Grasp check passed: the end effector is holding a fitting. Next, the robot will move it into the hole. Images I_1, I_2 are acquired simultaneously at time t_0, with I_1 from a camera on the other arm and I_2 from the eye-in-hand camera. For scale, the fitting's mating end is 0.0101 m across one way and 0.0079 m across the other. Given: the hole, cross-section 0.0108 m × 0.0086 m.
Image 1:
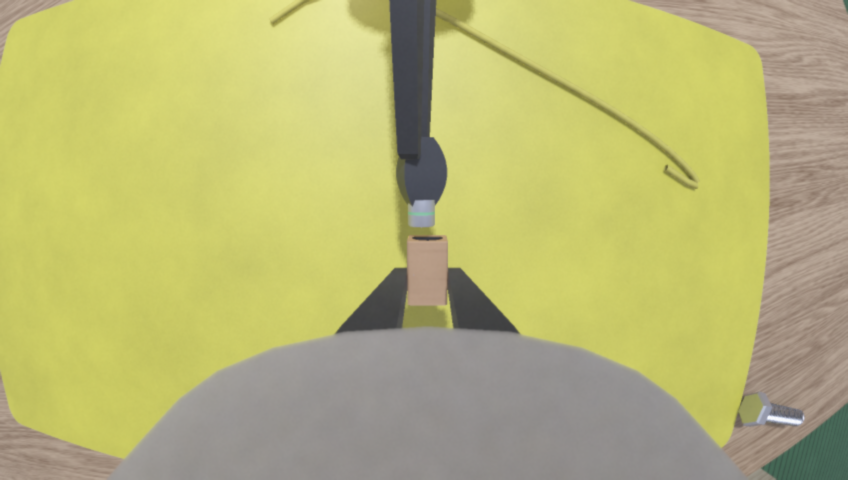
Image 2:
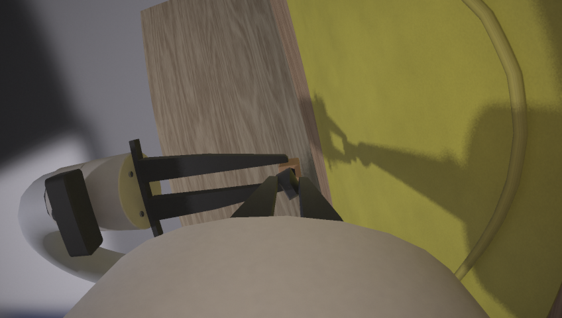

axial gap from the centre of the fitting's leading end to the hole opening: 5 mm
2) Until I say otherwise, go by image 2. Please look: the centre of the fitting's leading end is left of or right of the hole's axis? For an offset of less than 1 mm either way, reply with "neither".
neither
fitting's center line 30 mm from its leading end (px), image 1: (421, 144)
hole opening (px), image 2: (290, 176)
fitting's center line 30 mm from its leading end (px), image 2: (289, 188)
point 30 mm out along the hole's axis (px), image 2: (290, 190)
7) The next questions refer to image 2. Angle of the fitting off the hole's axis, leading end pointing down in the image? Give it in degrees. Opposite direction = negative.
0
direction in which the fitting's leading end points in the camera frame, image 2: [0.03, -0.22, 0.98]
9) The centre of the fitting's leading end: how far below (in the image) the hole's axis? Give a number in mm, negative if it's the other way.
-2
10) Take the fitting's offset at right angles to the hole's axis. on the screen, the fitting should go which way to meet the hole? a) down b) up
a
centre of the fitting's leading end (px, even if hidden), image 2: (289, 175)
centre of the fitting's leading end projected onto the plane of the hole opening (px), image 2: (289, 173)
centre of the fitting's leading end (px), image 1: (421, 225)
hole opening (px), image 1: (427, 237)
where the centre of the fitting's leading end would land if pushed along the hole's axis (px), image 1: (421, 237)
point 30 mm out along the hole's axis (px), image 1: (427, 157)
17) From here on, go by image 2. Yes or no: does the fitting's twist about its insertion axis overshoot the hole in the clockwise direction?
No
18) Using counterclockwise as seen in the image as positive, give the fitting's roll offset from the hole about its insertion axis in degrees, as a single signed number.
22
